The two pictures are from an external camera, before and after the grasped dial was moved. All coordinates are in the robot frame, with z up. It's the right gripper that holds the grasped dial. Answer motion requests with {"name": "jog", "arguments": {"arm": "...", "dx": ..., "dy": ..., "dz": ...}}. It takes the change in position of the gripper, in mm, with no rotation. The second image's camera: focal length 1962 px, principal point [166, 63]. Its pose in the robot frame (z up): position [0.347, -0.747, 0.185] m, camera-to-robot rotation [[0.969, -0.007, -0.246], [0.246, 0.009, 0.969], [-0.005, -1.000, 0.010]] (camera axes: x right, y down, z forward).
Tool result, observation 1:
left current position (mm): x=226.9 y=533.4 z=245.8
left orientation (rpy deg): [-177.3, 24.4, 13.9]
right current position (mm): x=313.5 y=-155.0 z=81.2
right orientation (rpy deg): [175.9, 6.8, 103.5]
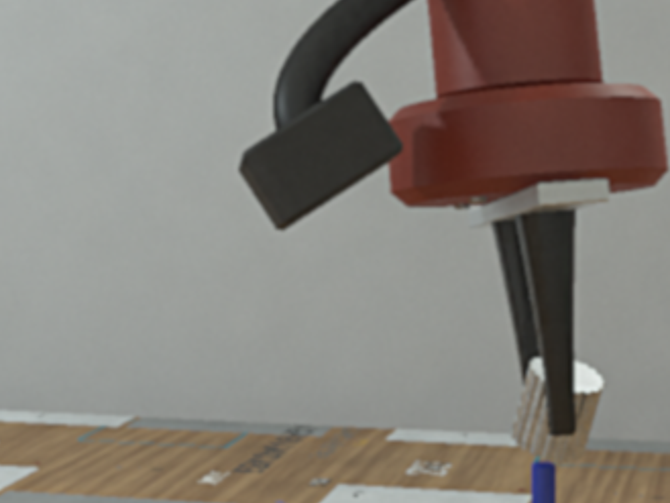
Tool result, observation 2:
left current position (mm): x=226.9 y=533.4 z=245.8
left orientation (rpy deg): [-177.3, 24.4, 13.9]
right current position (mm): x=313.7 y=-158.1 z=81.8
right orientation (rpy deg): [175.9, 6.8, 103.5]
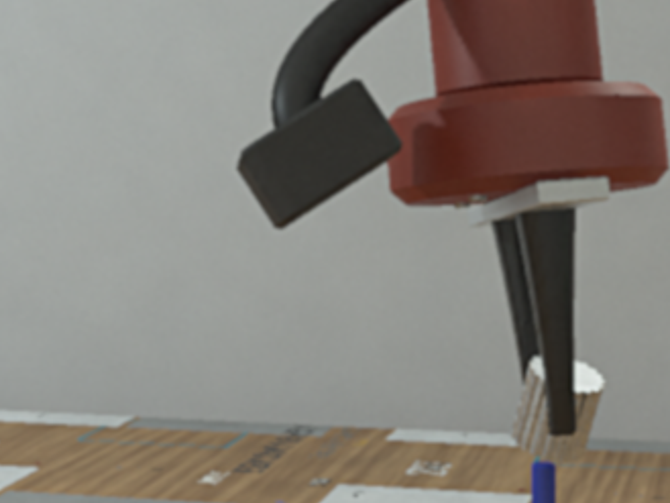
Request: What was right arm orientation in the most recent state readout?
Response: [175.9, 6.8, 103.5]

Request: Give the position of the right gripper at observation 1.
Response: x=313.5 y=-155.0 z=81.2
